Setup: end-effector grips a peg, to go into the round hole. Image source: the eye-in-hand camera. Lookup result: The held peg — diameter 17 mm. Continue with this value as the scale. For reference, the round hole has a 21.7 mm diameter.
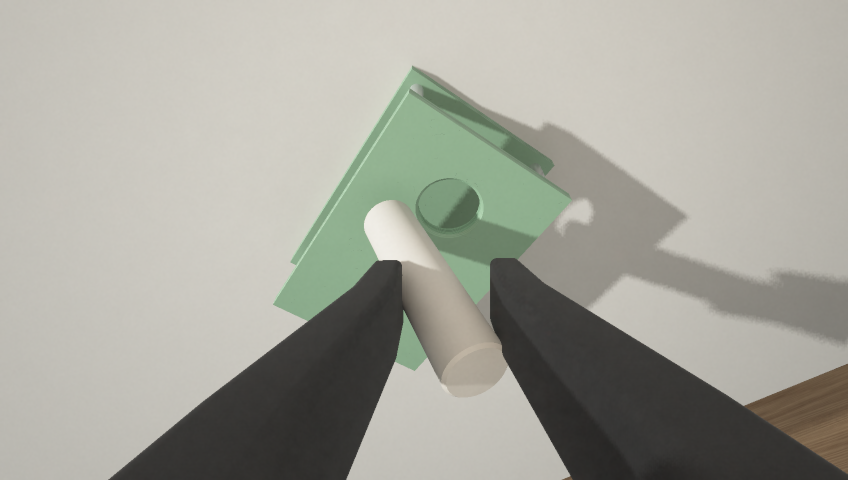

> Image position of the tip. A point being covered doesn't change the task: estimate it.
(388,221)
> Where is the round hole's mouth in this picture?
(449,209)
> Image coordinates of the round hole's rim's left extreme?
(418,208)
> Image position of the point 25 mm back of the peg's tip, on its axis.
(412,262)
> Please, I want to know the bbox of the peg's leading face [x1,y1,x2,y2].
[366, 201, 409, 240]
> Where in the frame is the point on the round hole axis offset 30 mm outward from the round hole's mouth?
(452,258)
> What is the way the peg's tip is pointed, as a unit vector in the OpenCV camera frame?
[-0.35, -0.52, 0.78]
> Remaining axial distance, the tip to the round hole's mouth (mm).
7.2 mm
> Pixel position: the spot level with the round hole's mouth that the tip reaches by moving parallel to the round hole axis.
(389,211)
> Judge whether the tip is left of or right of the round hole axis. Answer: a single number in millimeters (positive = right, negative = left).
-20.7
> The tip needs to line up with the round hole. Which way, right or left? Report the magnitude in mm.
Right, 20.7 mm
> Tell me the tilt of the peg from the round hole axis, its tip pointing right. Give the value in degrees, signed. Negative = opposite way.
-21
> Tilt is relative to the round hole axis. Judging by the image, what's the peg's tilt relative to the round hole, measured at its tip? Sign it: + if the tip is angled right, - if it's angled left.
-21°
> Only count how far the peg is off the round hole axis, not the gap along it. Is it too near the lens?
No
